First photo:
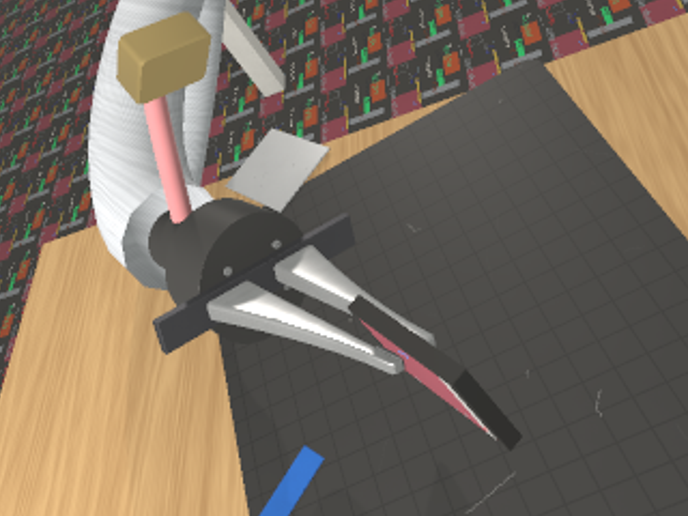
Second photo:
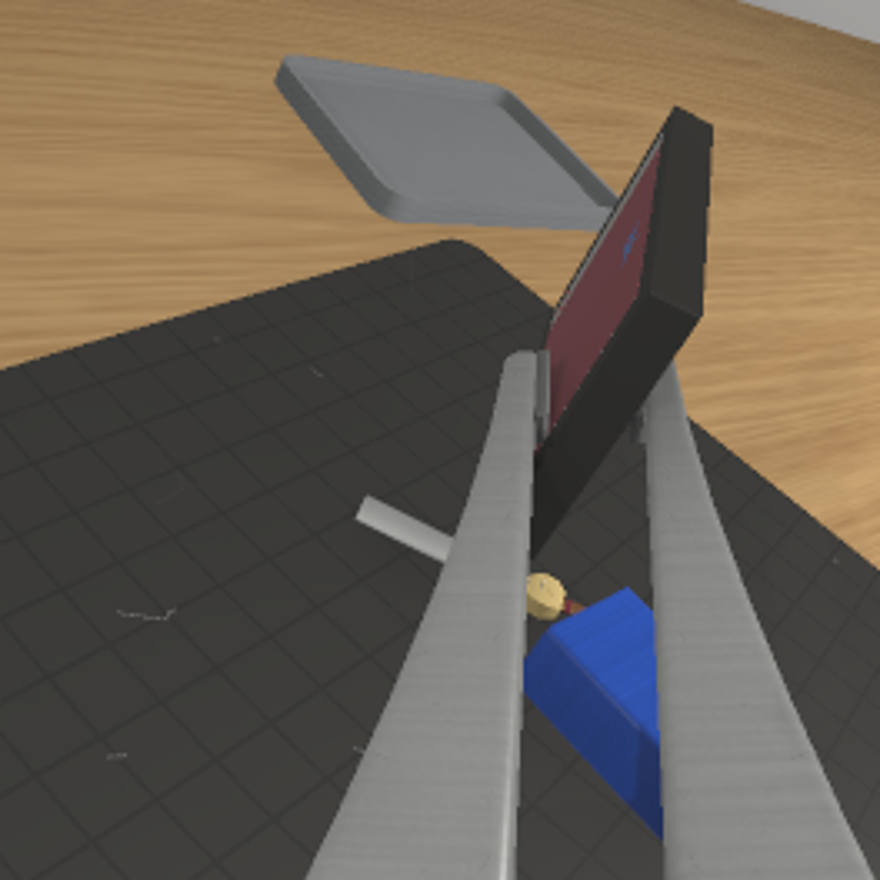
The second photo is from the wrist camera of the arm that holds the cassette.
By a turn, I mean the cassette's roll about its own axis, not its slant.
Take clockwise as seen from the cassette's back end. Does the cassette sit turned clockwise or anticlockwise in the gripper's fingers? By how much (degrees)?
clockwise, 27 degrees
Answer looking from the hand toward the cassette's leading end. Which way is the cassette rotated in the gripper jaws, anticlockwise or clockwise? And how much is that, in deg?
clockwise, 27 degrees
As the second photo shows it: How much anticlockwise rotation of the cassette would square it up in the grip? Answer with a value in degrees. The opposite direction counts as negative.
27
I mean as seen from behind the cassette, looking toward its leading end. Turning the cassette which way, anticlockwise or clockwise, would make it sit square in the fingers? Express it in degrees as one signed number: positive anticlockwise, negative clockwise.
27
